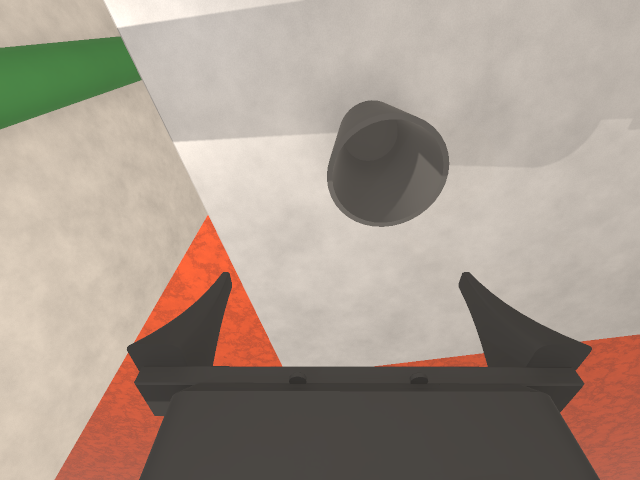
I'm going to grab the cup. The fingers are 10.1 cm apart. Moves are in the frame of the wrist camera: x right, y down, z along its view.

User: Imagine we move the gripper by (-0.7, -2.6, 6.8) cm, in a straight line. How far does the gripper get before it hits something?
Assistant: All the way
